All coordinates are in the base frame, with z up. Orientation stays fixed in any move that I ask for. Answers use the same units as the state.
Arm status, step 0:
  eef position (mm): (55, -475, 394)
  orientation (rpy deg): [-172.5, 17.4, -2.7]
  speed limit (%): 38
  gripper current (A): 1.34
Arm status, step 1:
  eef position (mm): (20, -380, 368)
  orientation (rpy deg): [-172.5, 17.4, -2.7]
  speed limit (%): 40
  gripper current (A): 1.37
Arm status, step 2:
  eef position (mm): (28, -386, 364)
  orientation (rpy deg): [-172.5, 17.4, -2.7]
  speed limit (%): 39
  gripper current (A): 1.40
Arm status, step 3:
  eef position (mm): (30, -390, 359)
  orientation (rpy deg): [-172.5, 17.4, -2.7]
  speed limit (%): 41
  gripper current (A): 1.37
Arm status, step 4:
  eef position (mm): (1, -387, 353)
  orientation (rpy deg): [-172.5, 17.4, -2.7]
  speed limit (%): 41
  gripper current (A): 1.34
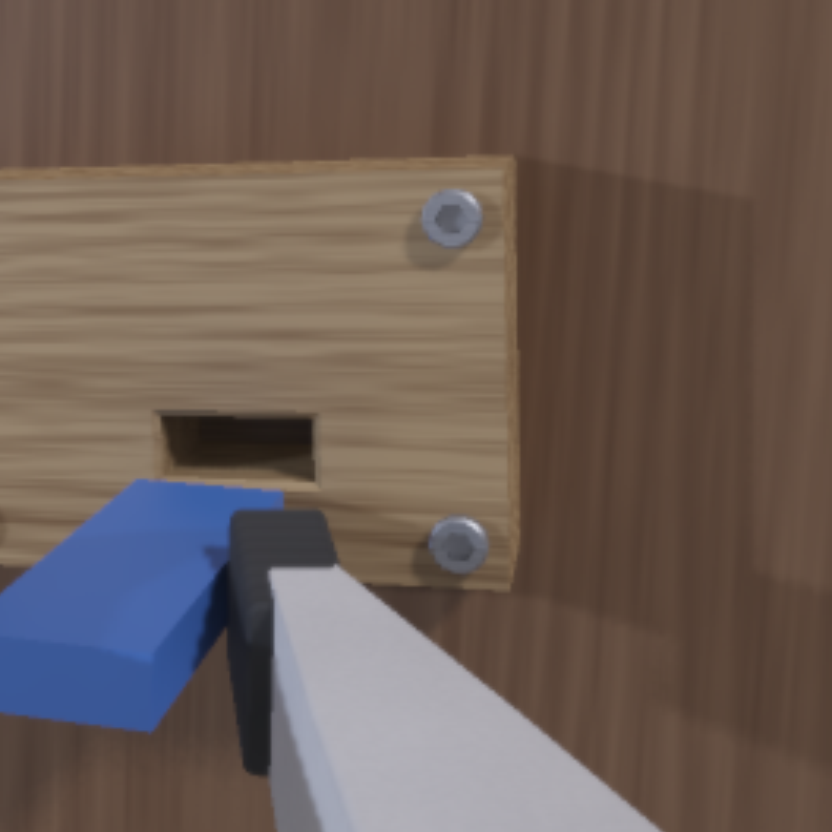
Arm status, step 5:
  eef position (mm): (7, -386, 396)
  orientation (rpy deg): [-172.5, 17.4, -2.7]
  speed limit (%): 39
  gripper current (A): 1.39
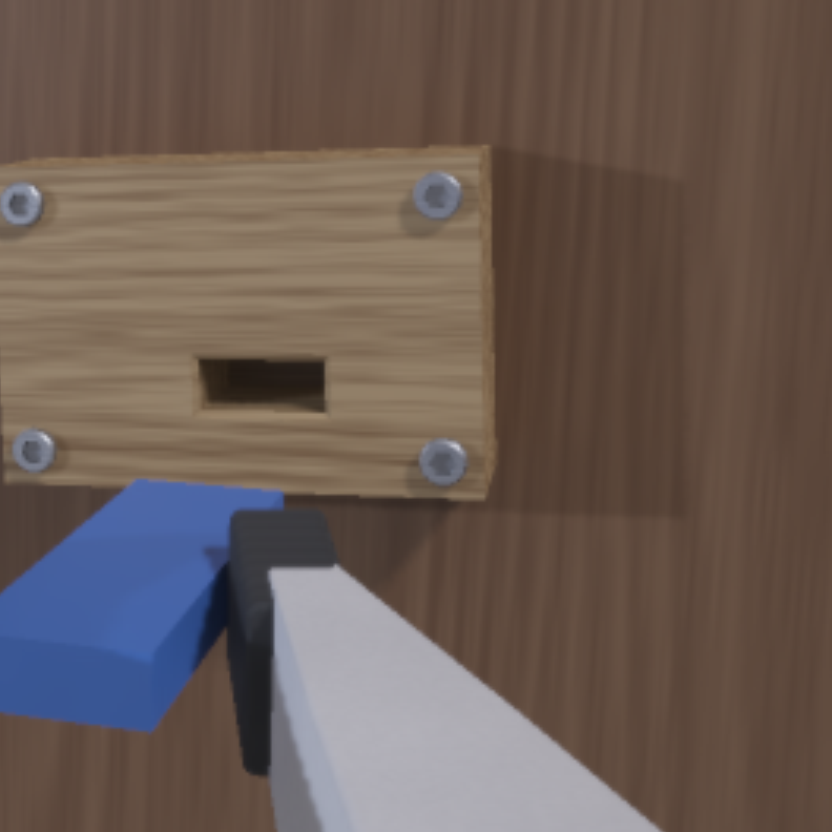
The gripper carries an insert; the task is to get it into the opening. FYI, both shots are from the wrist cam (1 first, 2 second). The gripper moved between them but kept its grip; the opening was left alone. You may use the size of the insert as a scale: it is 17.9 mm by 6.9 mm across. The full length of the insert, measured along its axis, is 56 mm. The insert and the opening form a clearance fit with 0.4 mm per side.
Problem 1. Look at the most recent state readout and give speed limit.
39%
